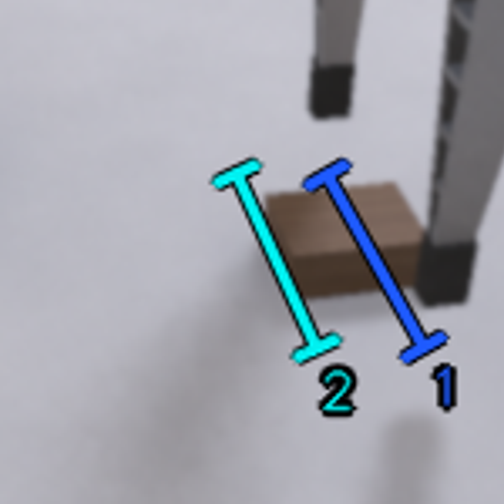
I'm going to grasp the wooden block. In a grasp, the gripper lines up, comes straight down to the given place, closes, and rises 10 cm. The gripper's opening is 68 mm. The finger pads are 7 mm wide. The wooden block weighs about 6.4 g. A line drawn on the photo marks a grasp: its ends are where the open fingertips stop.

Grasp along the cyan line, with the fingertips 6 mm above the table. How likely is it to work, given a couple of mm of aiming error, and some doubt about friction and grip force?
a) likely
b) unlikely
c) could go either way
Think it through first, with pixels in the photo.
Open fingertips: (236, 173) and (316, 348)
Way in: clear.
The fingers overlap it by 7 mm from their tips.
Width at the pads: 24 mm
Once gripped, the pads press on it head-on.
Weight: about 6.4 g
Center of mass: (343, 240), 16 mm horizontally from the middle of where it's gripped
The pads can hold that.
Answer: a
